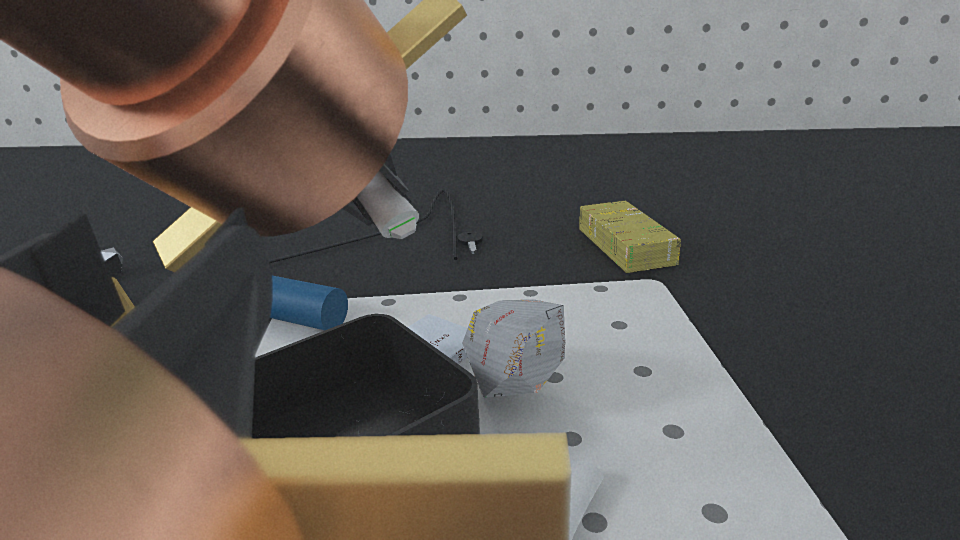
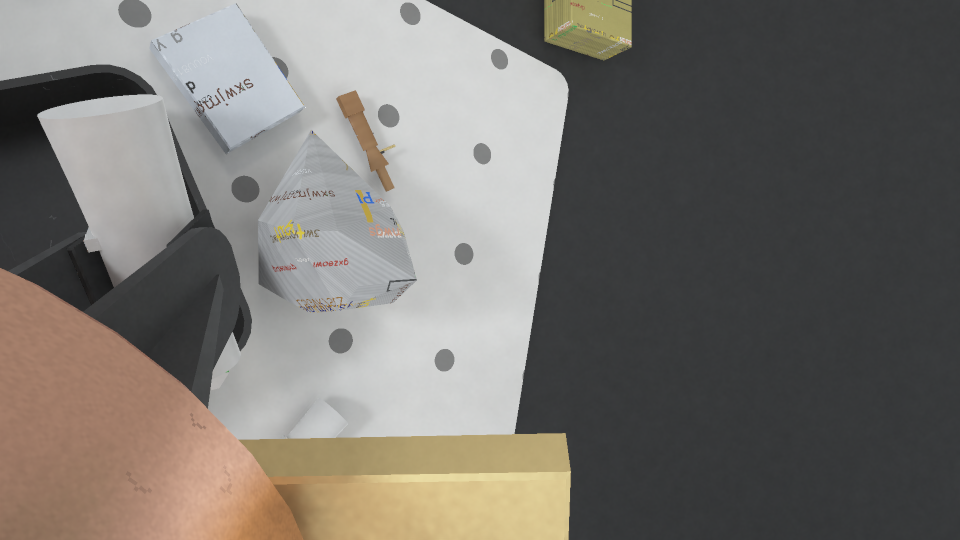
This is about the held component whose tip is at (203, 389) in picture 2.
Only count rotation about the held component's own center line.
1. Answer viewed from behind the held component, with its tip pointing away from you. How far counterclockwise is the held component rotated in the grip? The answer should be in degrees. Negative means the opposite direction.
+24

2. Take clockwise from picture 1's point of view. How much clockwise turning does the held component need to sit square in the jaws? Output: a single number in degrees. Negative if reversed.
-24

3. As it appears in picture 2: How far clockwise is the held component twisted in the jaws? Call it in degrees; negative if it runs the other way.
-24

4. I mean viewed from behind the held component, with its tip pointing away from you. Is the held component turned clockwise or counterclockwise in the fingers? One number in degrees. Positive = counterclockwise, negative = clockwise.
+24
